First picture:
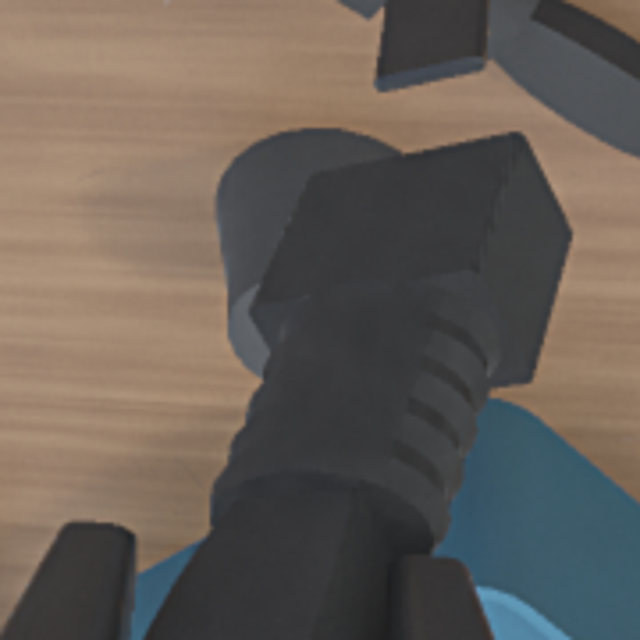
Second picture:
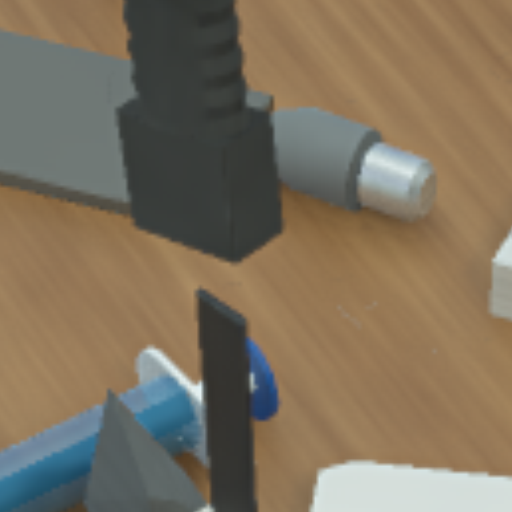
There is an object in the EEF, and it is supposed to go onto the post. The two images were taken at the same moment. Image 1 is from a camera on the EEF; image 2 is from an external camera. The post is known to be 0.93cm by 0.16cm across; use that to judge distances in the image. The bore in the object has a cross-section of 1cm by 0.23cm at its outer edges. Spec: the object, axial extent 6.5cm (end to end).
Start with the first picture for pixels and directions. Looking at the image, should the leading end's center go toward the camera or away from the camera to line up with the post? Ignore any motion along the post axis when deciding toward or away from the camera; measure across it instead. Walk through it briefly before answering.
The first picture: leading end at [439, 203], post at [428, 77]
The second picture: leading end at [208, 229], post at [220, 303]
Let g be the gap along the axis, d the offset away from the first picture's camera, and s the offset to the right in the first picture
s ≈ 1.7 mm
In the first picture it looks 9.3 mm out along the axis: 0.6 g + 0.8 d - 0.01 s = 9.3
In the second picture it looks 9.0 mm out along the axis: 0.78 g - 0.21 d - 0.59 s = 9.0
Solving: g = 13.3 mm, d = 1.7 mm
Answer: toward

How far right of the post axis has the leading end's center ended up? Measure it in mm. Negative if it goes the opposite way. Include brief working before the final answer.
Leading end at [439, 203], post at [428, 77]
Gap along the axis ≈ 13.3 mm
Pushed straight on, it lands at [449, 96]
Its miss has a component of 22.0 px right
Scale that way ≈ 12.63 px/mm
Offset = 22.0 / 12.63 = 1.7 mm
Answer: 1.7

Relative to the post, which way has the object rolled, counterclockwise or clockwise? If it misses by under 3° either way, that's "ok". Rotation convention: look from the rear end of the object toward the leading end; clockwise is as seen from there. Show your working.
Across its leading end, its midline runs from [334, 223] to [550, 182]
Matched to the post, that would run from [329, 213] to [555, 193]
So it's rolled about 6° counterclockwise
Answer: counterclockwise

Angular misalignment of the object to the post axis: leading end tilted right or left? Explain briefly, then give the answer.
Leading end at [439, 203]
30 mm back along its center line: [330, 499]
If it were straight, that would be at [409, 514]
The difference has a component of 80.4 px left
At about 16.04 px/mm, that's 80.4 / 16.04 = 5.0 mm
Its rear end leans asin(5.0 / 30) = 10° that way, so its leading end points right
Answer: right
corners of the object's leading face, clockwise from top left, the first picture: [306, 172], [523, 126], [577, 236], [362, 273]
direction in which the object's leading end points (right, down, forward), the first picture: [0.34, -0.57, 0.74]
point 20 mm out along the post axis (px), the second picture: [212, 173]
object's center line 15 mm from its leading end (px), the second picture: [193, 116]
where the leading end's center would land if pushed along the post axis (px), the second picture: [214, 314]
